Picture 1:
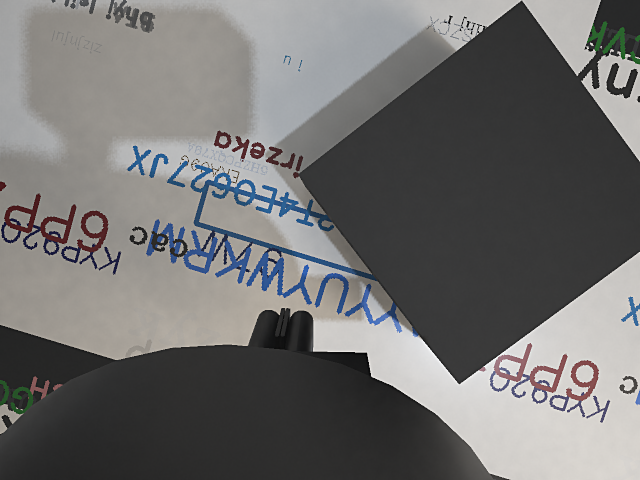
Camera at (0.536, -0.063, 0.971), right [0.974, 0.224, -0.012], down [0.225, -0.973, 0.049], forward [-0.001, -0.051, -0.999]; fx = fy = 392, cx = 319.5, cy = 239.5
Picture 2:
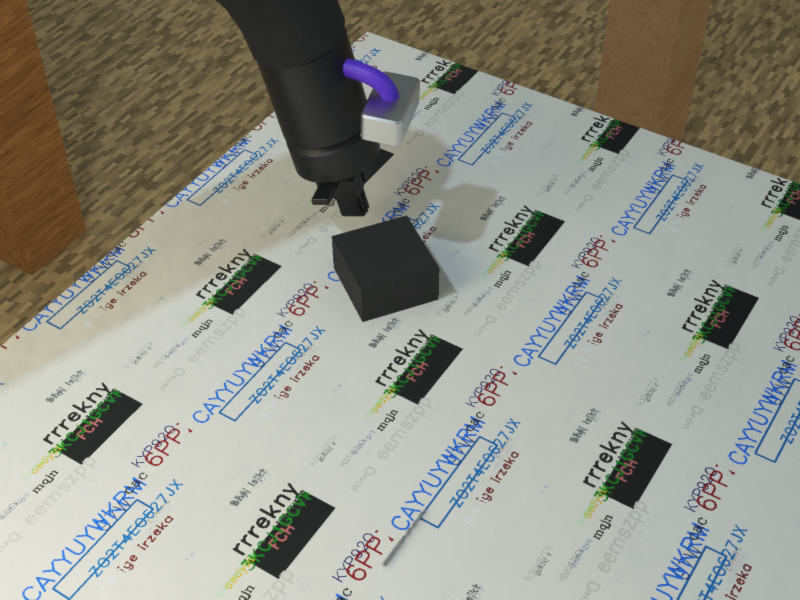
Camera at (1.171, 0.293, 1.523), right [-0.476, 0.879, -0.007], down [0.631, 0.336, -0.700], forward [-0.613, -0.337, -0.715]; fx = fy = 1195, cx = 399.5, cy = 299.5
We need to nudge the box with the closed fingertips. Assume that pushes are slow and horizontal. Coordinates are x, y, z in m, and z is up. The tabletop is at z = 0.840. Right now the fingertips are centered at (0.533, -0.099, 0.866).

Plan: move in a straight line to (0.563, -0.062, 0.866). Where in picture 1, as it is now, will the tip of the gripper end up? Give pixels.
(424, 240)

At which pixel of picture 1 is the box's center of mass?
(463, 200)

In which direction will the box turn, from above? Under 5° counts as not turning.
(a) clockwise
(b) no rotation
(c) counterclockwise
b

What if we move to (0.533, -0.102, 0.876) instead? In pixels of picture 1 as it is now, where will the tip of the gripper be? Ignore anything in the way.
(279, 370)

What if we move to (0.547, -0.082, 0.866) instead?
(350, 299)

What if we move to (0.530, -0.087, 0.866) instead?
(283, 301)

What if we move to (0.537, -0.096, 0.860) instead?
(303, 331)
